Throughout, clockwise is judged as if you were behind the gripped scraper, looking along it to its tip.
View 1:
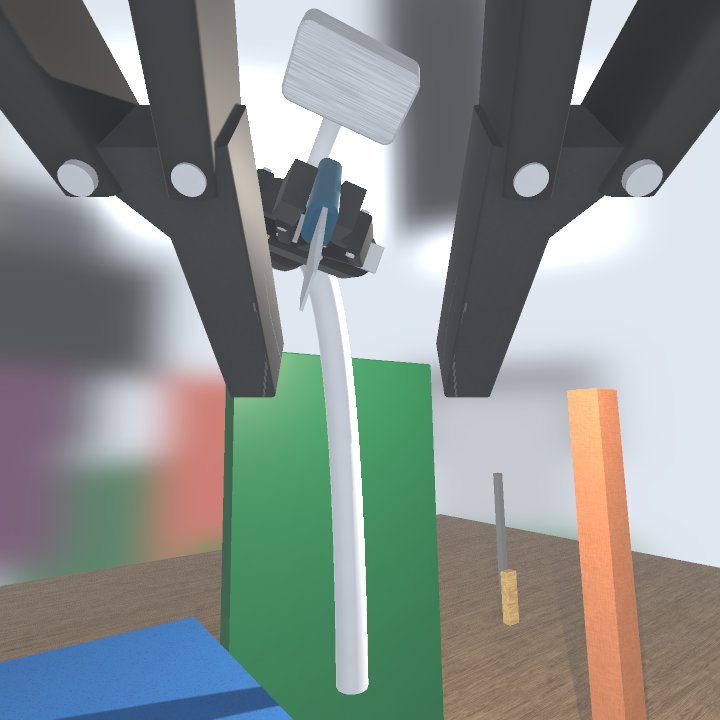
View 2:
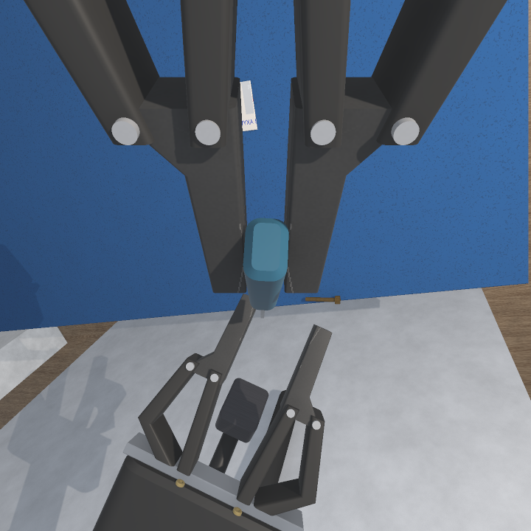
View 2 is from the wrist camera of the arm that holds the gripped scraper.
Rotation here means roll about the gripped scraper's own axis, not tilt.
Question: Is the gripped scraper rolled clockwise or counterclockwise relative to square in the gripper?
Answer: clockwise
